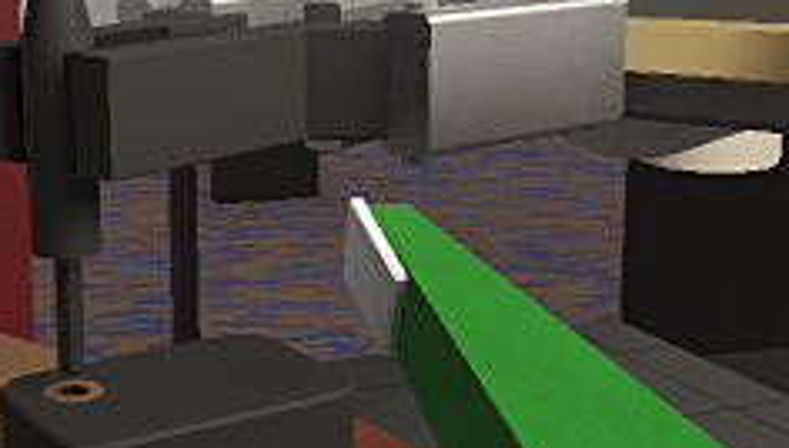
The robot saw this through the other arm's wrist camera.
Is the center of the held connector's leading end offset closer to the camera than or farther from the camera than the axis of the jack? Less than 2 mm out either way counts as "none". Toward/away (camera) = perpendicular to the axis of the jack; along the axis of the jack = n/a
none
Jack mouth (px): (73, 390)
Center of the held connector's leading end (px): (71, 372)
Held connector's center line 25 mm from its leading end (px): (64, 201)
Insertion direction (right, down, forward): [0.04, 0.98, 0.21]
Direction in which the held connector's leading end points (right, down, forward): [0.05, 0.98, 0.21]
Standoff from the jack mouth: 2.8 mm
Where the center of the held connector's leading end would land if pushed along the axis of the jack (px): (72, 391)
